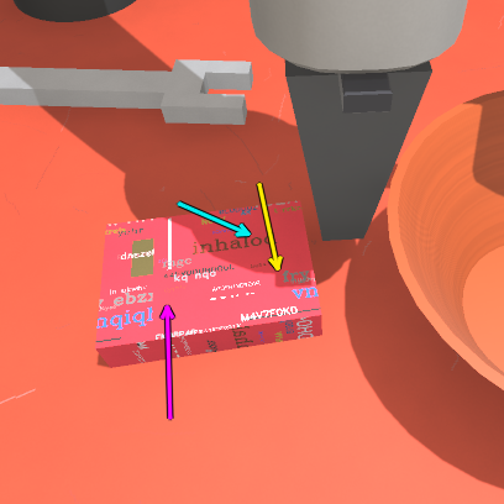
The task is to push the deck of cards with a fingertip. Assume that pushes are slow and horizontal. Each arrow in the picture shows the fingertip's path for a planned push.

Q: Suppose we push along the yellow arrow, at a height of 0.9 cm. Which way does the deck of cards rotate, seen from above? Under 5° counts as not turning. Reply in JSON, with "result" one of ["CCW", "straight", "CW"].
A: {"result": "CW"}
